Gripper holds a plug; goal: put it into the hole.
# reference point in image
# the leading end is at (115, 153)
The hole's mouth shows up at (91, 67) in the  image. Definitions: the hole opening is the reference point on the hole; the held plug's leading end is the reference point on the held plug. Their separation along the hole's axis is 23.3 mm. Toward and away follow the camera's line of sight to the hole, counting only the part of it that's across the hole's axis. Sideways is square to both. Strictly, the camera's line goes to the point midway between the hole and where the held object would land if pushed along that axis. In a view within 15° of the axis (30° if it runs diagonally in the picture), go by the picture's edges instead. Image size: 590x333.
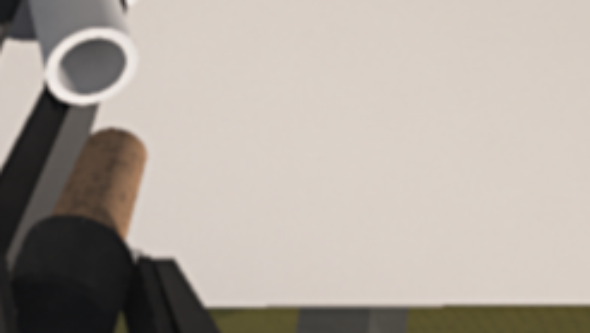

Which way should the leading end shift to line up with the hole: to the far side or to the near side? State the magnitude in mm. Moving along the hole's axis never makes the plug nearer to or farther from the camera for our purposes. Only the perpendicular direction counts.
near side, 2.4 mm

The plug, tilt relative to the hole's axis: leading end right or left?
right

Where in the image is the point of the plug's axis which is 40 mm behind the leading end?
(58, 307)

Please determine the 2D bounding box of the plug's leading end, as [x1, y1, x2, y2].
[83, 127, 147, 177]

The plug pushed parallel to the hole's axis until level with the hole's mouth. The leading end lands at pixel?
(93, 76)

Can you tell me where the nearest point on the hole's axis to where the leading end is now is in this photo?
(112, 144)
